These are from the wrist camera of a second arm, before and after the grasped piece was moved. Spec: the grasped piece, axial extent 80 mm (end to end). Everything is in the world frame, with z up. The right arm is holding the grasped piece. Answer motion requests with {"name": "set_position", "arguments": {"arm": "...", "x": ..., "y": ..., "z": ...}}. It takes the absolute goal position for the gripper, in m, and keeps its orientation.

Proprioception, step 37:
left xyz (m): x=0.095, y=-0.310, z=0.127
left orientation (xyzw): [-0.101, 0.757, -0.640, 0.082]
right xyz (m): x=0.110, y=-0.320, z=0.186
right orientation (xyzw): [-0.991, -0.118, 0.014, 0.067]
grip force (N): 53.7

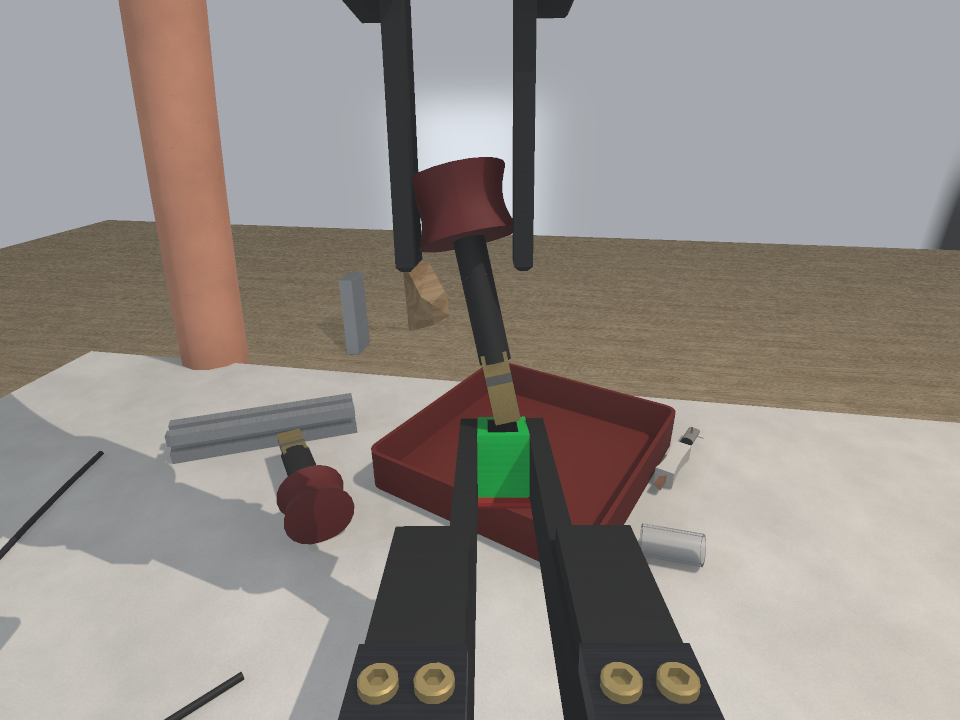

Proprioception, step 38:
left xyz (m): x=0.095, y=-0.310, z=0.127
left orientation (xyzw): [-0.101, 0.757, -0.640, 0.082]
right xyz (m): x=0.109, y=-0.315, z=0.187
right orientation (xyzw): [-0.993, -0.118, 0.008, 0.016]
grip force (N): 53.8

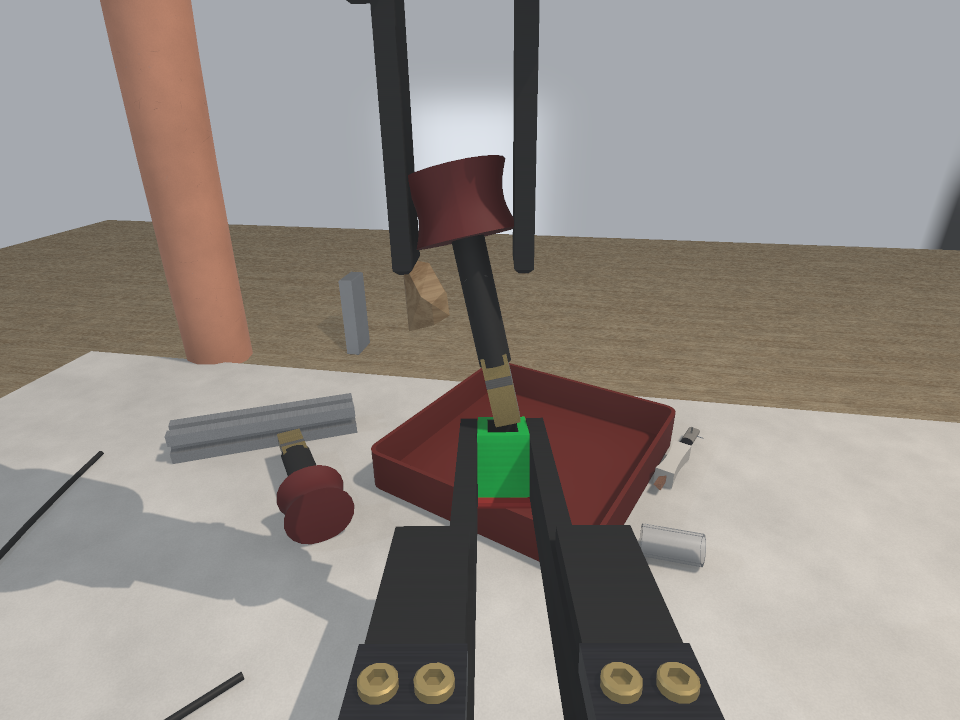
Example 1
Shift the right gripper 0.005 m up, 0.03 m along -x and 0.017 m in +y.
{"name": "set_position", "arguments": {"arm": "right", "x": 0.079, "y": -0.298, "z": 0.192}}
